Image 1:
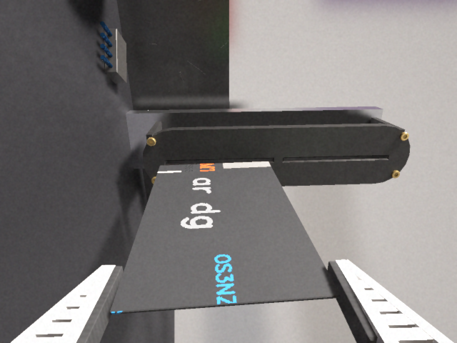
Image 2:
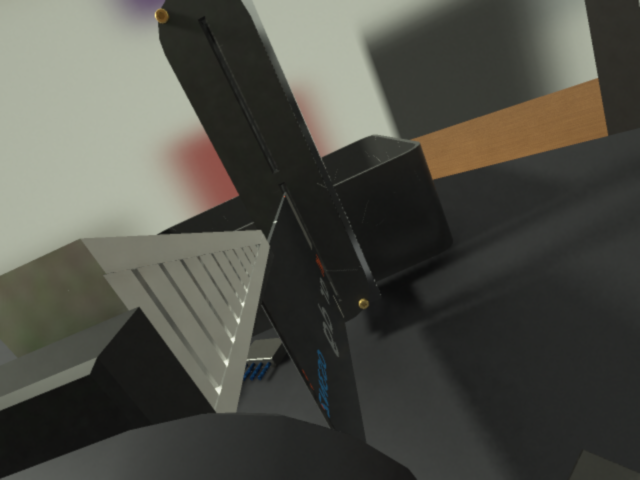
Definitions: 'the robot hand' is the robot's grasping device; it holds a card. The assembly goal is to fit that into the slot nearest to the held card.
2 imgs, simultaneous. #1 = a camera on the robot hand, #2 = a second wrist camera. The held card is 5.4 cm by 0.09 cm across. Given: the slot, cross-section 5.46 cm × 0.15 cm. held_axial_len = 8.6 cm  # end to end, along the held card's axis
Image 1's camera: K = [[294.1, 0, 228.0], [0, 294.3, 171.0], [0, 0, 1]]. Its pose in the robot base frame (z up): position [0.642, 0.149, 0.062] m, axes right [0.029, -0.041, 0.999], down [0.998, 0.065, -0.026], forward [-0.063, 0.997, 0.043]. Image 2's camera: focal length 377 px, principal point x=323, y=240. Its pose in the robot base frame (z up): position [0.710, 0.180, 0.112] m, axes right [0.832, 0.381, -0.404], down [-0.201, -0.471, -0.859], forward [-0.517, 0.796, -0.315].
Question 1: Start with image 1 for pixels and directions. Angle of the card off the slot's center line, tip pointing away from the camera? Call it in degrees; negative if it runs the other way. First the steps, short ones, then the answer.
Tip at x=214, y=164
50 mm back along its center line: x=220, y=219
If it were straight, that would be at x=215, y=217
The difference has a component of 2.9 px away from the camera
At about 2.5 px/mm, that's 2.9 / 2.5 = 1.2 mm
Its back end leans asin(1.2 / 50) = 1° that way, so its tip points toward the camera
Answer: -1

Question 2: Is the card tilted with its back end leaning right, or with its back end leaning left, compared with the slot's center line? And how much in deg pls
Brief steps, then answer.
Tip at x=214, y=164
50 mm back along its center line: x=220, y=219
If it were straight, that would be at x=215, y=217
The difference has a component of 4.3 px right
At about 2.91 px/mm, that's 4.3 / 2.91 = 1.5 mm
Its back end leans asin(1.5 / 50) = 2° that way, so its tip points left
Answer: right, 2°

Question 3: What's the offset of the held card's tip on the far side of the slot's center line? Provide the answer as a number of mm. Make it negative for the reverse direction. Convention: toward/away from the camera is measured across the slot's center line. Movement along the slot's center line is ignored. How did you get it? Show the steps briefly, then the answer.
Image 1: tip at x=214, y=164, slot at x=219, y=161
Image 2: tip at x=314, y=253, slot at x=311, y=245
Let g be the gap along the axis, d the offset away from image 1's camera, and s the offset to the right in image 1
s ≈ -2.4 mm
In image 1 it looks 1.2 mm out along the axis: 0.36 g + 0.93 d + 0.02 s = 1.2
In image 2 it looks 3.0 mm out along the axis: 0.35 g - 0.41 d - 0.85 s = 3.0
Solving: g = 3.0 mm, d = 0.2 mm
Answer: 0.2
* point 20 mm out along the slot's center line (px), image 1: x=220, y=177
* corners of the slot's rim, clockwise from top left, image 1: x=167, y=161, x=271, y=158, x=271, y=161, x=167, y=164
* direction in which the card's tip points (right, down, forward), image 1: [-0.08, -0.41, 0.91]
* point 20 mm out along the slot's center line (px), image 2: x=311, y=265
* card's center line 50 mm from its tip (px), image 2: x=317, y=313
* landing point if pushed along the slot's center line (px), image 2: x=314, y=250
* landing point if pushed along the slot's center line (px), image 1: x=214, y=162

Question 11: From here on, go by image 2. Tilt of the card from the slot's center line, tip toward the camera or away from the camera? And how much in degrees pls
away, 2°

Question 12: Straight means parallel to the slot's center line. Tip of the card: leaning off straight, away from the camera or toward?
Away
